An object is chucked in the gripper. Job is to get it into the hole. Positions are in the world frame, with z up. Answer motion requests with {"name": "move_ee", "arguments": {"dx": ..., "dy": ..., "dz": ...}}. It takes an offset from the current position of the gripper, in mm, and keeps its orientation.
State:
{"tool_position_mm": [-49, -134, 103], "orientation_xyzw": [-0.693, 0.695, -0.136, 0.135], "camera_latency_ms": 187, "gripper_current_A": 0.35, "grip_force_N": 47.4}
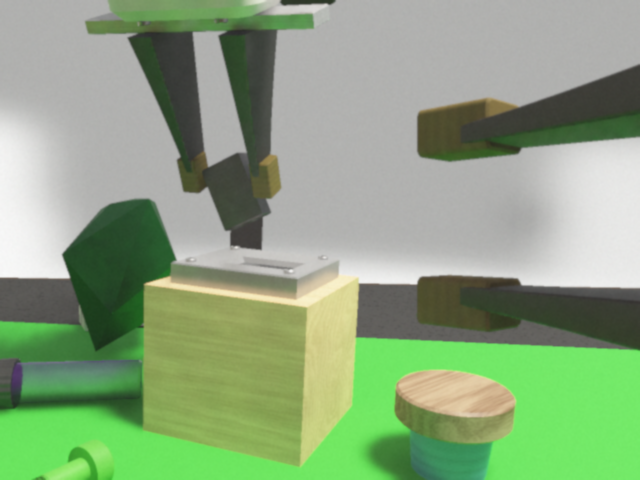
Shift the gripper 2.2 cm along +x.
{"name": "move_ee", "arguments": {"dx": 22, "dy": 0, "dz": 0}}
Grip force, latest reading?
47.4 N
